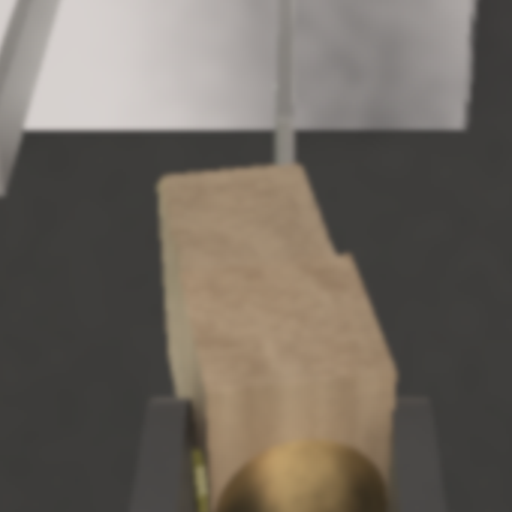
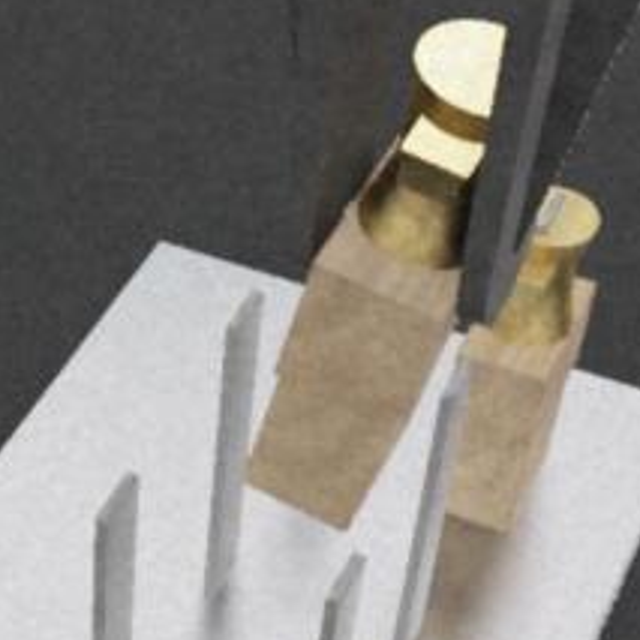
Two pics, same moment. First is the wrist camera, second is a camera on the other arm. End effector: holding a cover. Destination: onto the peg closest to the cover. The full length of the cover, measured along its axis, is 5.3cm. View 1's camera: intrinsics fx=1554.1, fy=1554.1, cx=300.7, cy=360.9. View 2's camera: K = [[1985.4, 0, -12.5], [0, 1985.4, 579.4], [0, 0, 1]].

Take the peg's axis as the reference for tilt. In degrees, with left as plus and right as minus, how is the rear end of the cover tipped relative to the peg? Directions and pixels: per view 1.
-10.5°
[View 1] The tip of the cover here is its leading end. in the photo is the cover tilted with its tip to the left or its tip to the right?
left
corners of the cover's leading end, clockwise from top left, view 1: [157, 174], [303, 161], [303, 347], [169, 361]
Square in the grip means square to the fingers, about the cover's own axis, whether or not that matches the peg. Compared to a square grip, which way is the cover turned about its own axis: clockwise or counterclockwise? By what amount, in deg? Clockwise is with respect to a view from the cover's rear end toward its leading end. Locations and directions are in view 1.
counterclockwise, 0.1 degrees
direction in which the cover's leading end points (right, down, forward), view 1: [-0.18, -0.59, 0.79]
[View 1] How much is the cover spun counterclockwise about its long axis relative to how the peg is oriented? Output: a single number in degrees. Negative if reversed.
0.0
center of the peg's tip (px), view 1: [284, 159]
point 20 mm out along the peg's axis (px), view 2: [366, 455]
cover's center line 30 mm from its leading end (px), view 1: [291, 474]
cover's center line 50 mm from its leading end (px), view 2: [476, 95]
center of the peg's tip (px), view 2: [346, 576]
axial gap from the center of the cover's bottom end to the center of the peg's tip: 18.9 mm
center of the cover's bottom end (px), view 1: [233, 265]
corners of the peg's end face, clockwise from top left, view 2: [354, 550], [366, 554], [338, 604], [326, 599]
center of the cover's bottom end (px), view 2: [326, 451]
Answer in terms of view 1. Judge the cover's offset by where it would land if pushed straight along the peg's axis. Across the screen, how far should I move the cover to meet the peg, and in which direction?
4.5 mm to the right
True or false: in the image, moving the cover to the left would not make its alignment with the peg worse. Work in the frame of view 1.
False
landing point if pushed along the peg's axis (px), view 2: [309, 565]
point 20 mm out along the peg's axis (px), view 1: [282, 269]
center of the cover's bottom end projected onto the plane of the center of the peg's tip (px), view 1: [240, 162]
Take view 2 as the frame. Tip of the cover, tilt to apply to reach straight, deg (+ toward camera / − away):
2.1°
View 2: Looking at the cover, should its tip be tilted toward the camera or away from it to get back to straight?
toward
